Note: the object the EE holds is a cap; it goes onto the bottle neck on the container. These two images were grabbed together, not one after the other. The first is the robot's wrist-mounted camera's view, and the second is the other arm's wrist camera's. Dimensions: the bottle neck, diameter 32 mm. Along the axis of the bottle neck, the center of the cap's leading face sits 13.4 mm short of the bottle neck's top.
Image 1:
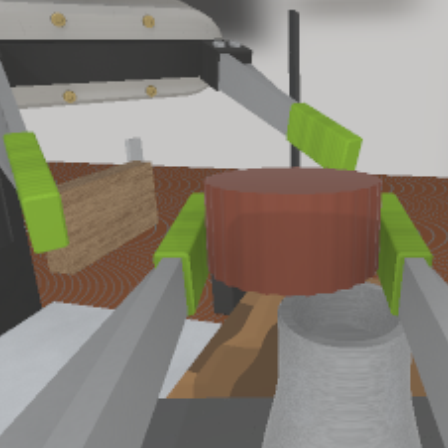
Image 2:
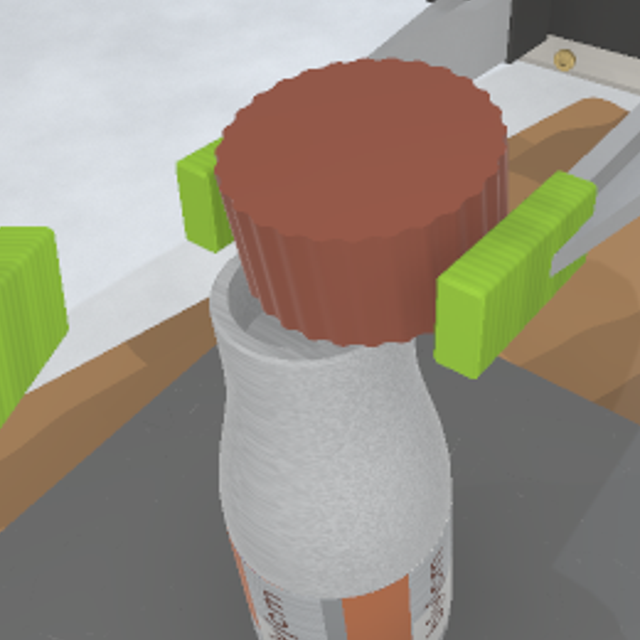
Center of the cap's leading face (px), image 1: [292, 260]
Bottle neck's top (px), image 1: [344, 308]
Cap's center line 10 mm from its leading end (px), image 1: [292, 217]
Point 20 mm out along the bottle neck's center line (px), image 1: [346, 229]
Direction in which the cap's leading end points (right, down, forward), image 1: [0.00, 0.98, 0.21]
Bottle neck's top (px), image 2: [310, 287]
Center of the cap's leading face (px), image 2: [375, 244]
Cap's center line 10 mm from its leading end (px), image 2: [367, 191]
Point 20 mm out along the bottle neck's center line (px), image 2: [297, 185]
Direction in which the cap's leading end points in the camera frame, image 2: [0.10, 0.71, 0.70]
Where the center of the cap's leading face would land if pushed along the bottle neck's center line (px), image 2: [379, 310]
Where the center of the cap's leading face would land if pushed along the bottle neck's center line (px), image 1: [293, 313]

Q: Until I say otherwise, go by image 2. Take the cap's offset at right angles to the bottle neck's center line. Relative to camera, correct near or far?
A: Far

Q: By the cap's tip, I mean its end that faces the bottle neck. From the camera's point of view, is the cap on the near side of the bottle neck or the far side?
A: The near side.

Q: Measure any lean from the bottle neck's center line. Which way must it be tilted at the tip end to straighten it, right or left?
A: left

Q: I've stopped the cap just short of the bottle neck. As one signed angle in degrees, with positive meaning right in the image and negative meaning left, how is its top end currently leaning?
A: -4°

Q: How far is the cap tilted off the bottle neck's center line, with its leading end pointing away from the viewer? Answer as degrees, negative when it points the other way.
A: 3

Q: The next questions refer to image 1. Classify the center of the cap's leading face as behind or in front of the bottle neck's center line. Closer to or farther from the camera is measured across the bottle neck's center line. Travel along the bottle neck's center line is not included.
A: In front
